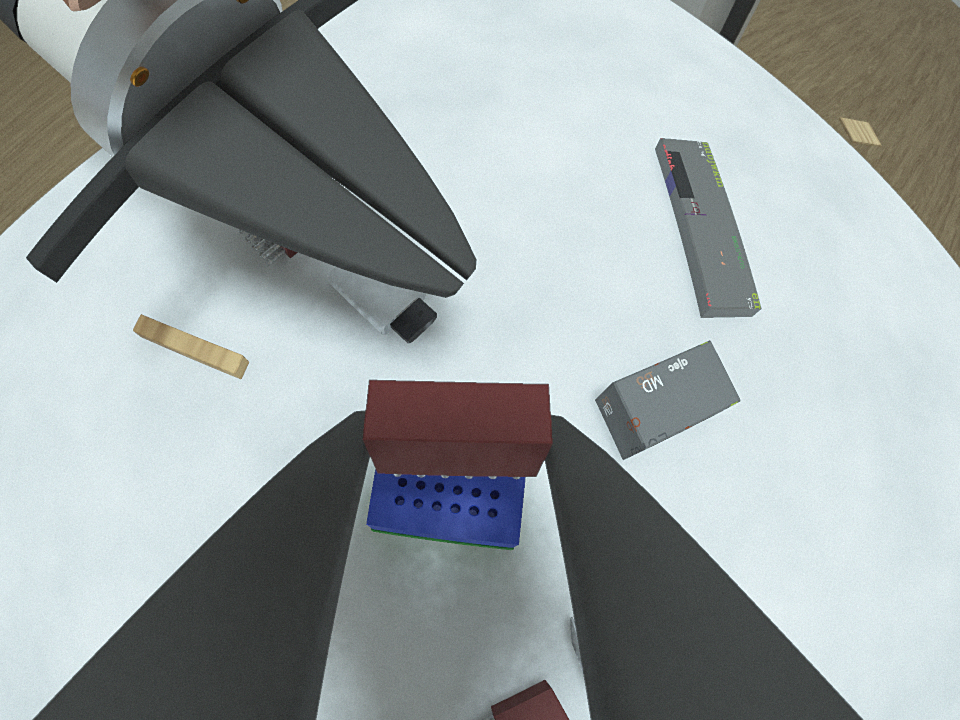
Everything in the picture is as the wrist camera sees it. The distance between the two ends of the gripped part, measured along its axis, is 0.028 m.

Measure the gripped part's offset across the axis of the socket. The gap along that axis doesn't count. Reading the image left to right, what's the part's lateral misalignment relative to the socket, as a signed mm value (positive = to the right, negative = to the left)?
+1.8 mm
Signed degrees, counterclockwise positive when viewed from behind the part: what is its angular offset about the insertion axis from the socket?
+6.1
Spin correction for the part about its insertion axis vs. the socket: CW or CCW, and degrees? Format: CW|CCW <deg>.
CW 6.1
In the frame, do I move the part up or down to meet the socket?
down
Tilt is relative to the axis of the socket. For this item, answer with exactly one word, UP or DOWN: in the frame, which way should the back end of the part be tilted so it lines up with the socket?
DOWN
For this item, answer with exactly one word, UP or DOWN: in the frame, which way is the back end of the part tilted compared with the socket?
UP
